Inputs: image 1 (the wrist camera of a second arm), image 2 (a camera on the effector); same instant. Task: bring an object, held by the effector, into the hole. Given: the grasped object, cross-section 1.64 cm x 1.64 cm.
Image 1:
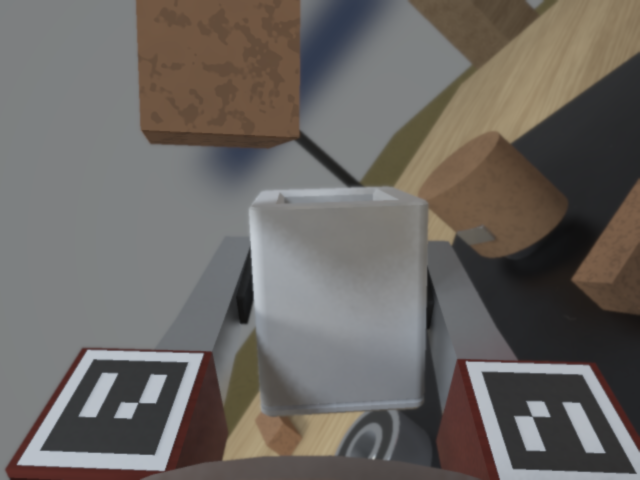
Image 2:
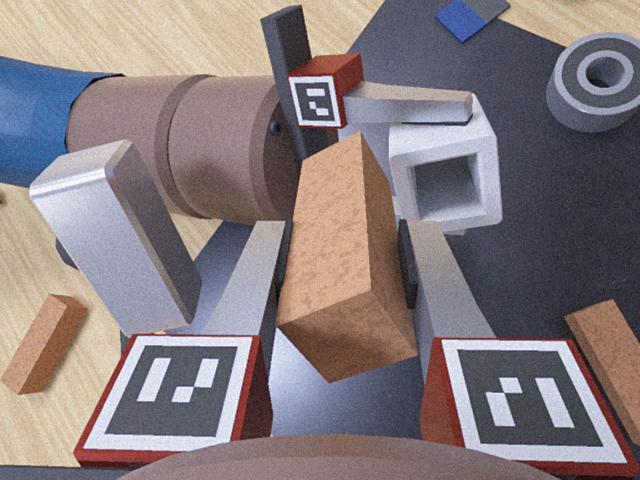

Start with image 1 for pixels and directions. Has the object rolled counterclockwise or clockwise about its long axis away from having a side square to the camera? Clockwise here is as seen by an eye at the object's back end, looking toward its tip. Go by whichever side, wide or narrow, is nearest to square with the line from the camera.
counterclockwise
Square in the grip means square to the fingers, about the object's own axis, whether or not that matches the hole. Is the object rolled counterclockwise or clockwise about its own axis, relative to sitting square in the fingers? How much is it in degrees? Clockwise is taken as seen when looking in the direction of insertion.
counterclockwise, 29°
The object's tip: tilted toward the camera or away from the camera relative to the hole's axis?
toward
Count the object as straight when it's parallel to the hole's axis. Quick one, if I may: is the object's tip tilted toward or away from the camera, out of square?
Toward
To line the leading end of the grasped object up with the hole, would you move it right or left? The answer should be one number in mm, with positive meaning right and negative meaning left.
16.6
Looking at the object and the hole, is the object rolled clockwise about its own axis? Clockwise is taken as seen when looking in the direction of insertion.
no
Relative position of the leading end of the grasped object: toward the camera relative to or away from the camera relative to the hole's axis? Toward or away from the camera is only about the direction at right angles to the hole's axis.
toward
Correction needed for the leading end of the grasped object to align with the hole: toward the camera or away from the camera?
away
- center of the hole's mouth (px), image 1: (332, 195)
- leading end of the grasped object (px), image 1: (217, 141)
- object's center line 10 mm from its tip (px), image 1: (215, 57)
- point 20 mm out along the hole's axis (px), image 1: (330, 79)
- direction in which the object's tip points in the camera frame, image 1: [-0.01, 0.99, 0.13]
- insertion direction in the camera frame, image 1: [0.03, 0.98, 0.21]
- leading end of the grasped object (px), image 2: (346, 171)
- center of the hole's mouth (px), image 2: (447, 190)
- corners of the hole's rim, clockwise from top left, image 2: (409, 168), (477, 154), (483, 211), (419, 222)
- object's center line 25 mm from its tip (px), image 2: (347, 226)
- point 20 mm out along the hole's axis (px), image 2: (455, 229)
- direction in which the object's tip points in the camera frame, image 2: [0.05, -0.59, 0.80]
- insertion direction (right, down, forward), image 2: [0.13, -0.57, 0.81]
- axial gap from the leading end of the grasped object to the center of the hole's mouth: 9.6 mm
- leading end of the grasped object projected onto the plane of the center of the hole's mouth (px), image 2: (349, 155)
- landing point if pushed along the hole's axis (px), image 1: (222, 219)
